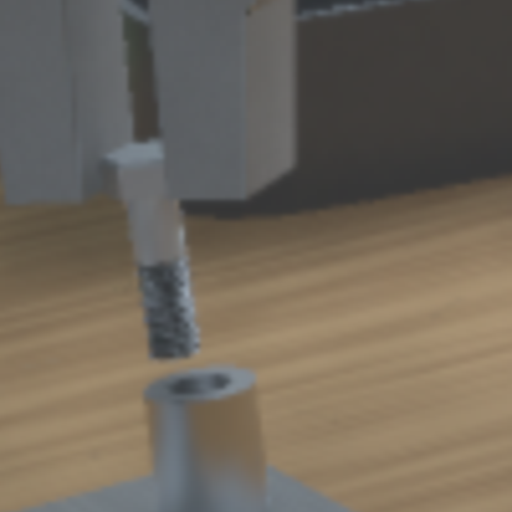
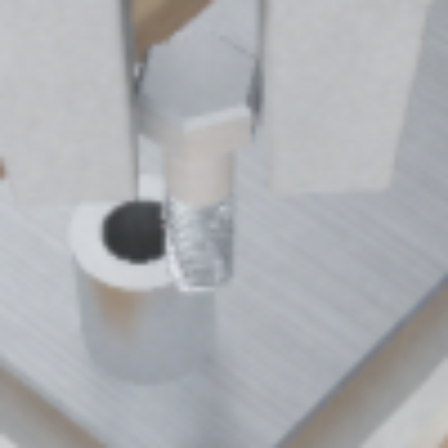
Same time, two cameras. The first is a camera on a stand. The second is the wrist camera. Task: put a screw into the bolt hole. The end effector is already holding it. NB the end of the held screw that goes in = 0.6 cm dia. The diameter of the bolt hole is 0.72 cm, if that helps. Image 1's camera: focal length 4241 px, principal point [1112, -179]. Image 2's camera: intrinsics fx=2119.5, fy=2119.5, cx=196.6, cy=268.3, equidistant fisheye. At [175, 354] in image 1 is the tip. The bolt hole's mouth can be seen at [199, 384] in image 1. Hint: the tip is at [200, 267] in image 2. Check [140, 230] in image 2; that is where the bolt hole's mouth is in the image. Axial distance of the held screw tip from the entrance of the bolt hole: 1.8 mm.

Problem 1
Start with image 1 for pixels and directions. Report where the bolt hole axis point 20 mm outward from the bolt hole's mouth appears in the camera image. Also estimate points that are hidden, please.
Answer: [179, 215]
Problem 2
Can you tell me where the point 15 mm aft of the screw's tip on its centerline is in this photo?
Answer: [156, 229]
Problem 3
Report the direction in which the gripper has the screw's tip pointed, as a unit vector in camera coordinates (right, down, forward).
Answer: [0.10, 0.97, 0.20]
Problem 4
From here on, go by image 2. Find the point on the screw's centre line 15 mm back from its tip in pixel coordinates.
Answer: [198, 153]
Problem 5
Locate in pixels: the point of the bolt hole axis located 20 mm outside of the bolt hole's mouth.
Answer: [127, 78]
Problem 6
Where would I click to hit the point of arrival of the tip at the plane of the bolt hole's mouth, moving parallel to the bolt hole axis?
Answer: [200, 279]
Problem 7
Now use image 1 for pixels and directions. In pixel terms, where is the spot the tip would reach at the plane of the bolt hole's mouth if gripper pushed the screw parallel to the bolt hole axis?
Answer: [177, 368]
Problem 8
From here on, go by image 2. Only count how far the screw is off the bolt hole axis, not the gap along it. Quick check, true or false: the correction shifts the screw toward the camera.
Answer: False
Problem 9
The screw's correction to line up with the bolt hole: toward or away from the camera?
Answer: Away
